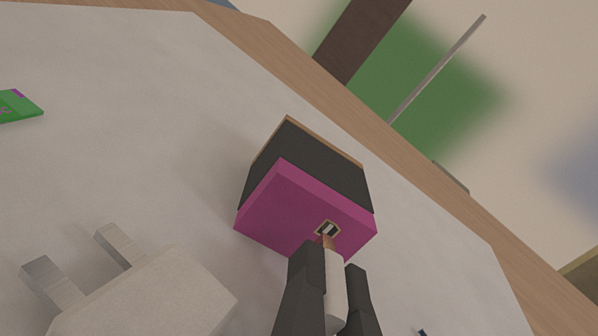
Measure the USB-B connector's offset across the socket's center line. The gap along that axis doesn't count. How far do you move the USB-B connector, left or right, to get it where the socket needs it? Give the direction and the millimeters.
2 mm right

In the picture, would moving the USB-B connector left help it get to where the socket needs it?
No
